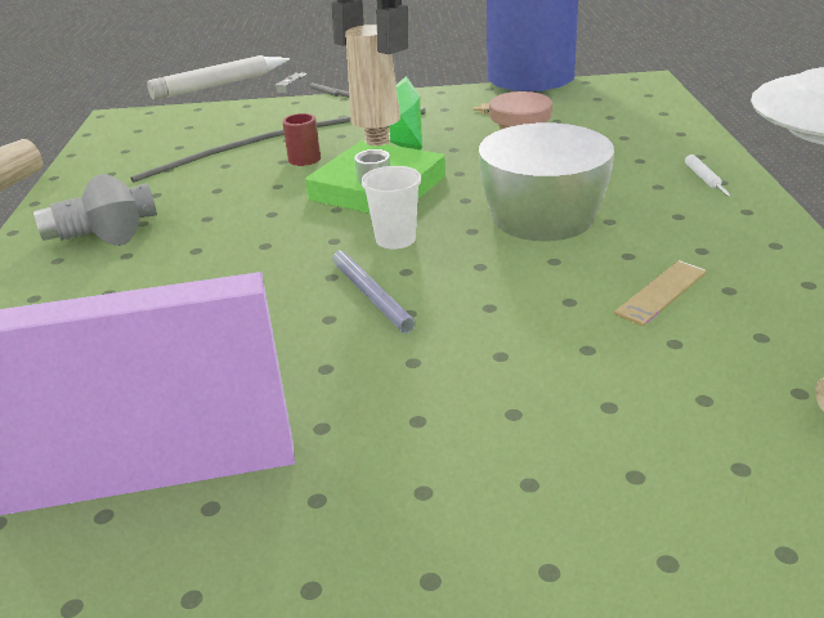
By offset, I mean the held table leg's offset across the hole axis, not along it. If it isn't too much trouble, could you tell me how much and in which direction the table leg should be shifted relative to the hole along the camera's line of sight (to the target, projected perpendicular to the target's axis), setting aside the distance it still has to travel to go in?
19 mm away from the camera
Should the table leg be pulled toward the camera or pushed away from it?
pushed
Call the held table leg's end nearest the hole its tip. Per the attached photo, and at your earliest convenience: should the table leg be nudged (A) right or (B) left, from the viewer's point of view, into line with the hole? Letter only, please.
B
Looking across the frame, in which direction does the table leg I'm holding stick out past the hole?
To the right.
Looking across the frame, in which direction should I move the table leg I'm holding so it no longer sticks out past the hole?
To the left.
